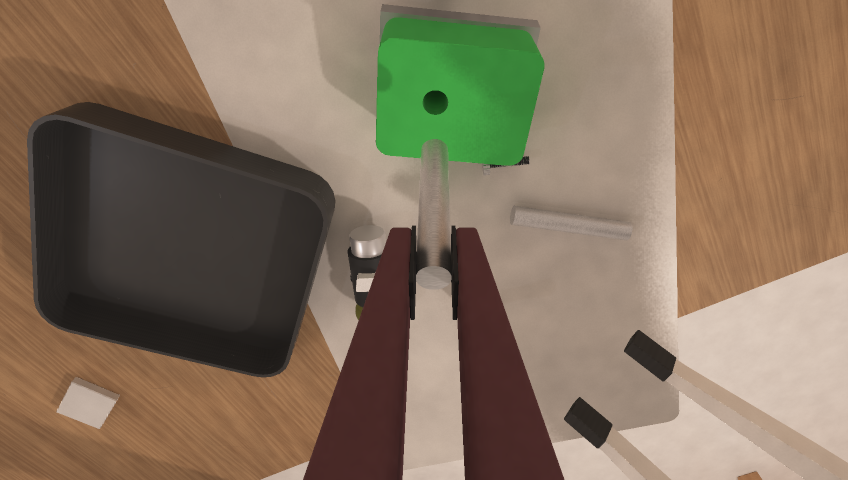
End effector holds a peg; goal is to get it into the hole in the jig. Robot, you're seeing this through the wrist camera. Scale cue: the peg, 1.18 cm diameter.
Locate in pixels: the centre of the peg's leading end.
(434, 150)
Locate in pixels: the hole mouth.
(435, 102)
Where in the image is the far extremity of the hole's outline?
(435, 114)
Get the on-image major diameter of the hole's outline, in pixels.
26 px
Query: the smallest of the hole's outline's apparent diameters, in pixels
24 px
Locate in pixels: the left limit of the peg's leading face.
(421, 150)
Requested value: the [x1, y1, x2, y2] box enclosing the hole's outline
[422, 90, 448, 114]
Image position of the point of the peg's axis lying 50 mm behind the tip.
(434, 229)
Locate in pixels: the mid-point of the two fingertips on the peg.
(433, 244)
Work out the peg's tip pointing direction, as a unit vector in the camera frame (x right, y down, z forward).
[0.01, -0.70, 0.71]
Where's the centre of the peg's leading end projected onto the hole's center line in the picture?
(435, 133)
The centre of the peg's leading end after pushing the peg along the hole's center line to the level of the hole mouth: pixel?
(434, 119)
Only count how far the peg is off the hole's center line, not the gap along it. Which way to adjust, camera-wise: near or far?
Near.
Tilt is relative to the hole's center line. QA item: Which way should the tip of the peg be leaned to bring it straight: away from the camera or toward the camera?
The tip should be leaned 6° away from the camera.
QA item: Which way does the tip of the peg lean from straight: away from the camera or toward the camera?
The tip leans 6° toward the camera.
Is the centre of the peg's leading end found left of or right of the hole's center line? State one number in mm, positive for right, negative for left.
-0.5
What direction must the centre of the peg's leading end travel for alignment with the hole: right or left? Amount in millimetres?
right, 0.5 mm
